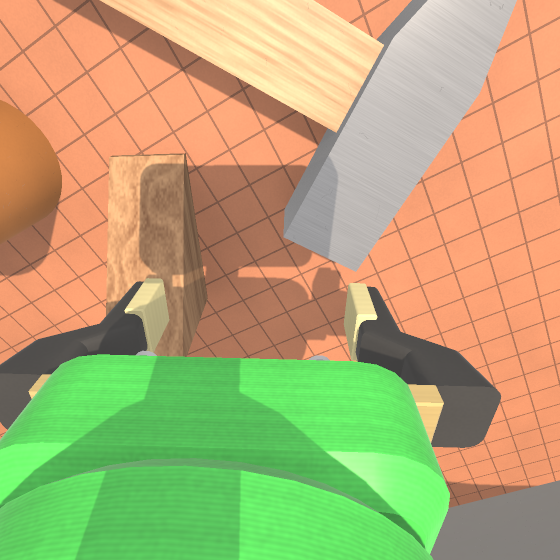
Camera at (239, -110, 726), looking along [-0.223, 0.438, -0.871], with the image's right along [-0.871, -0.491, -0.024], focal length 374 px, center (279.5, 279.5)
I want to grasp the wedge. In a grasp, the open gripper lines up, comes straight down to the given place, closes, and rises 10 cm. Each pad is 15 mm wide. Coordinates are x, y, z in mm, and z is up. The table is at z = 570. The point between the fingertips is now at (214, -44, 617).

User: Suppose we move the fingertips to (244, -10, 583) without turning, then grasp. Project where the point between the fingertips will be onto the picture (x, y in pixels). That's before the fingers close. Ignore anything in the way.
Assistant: (168, 286)

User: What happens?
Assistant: It's held firmly, and lifts cleanly.

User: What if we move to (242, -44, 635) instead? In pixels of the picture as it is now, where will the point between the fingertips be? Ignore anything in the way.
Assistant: (165, 294)

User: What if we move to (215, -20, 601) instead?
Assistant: (230, 320)

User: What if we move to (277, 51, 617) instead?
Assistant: (19, 403)

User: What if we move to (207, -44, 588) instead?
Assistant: (276, 271)

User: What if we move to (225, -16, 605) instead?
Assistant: (203, 324)

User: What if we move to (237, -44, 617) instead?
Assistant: (195, 272)
